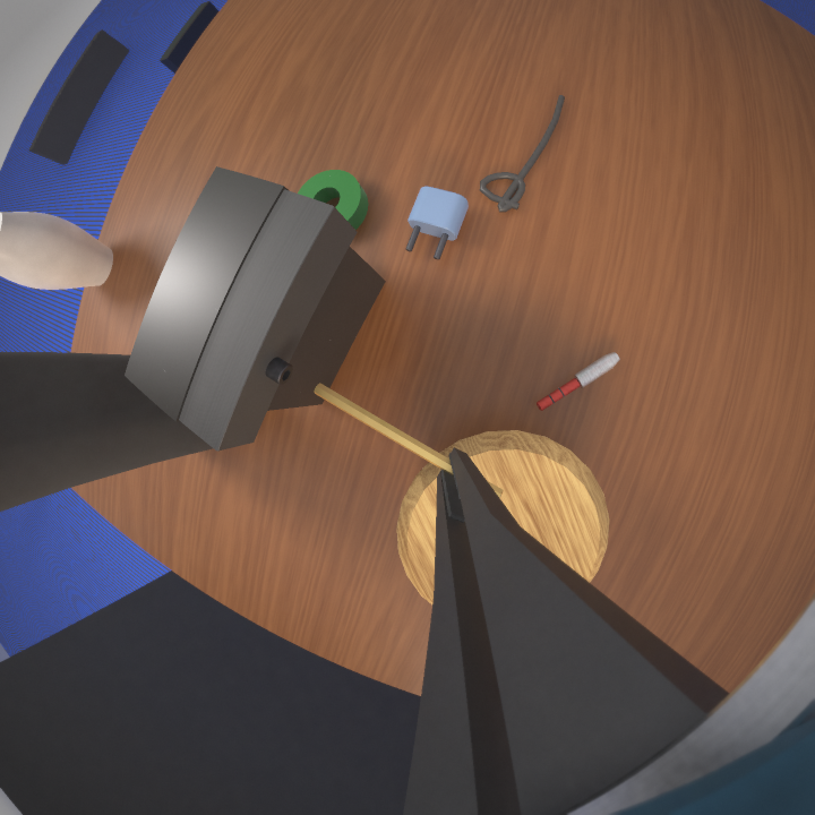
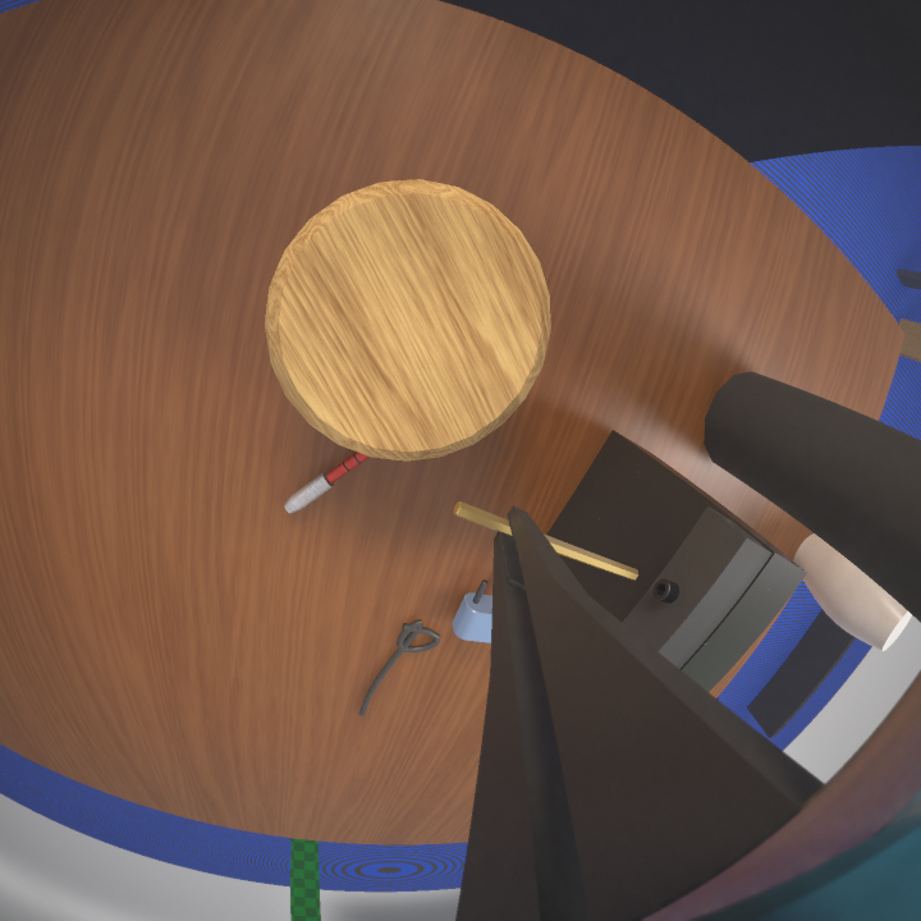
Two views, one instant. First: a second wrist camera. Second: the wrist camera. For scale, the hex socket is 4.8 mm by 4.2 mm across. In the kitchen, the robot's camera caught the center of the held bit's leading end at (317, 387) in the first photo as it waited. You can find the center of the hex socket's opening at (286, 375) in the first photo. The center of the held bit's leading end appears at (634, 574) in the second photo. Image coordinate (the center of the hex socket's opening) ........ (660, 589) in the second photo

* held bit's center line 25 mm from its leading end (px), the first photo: (375, 422)
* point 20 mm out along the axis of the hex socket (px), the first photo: (331, 402)
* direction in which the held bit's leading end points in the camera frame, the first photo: [-0.86, -0.49, 0.15]
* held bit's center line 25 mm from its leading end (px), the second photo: (586, 557)
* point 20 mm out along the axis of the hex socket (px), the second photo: (625, 577)
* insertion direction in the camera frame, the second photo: [0.86, 0.38, 0.33]
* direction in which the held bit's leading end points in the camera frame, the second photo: [0.86, 0.38, 0.33]
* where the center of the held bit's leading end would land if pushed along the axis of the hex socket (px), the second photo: (652, 581)
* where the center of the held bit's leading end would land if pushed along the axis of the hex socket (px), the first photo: (294, 374)

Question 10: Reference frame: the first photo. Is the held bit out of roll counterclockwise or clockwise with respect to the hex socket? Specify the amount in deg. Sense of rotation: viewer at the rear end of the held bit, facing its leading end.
Hard to tell from this view: somewhere between 6.0° clockwise and 24.0° counterclockwise. I'd look again from closer, or from another side.

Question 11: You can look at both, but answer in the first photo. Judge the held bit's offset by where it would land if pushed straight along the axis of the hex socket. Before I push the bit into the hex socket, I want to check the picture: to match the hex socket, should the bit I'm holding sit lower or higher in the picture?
lower

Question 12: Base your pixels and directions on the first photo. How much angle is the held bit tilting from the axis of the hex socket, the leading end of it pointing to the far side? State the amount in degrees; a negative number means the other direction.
0.0

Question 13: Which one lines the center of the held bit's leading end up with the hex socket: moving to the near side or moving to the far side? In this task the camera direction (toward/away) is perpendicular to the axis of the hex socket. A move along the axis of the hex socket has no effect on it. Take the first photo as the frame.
near side
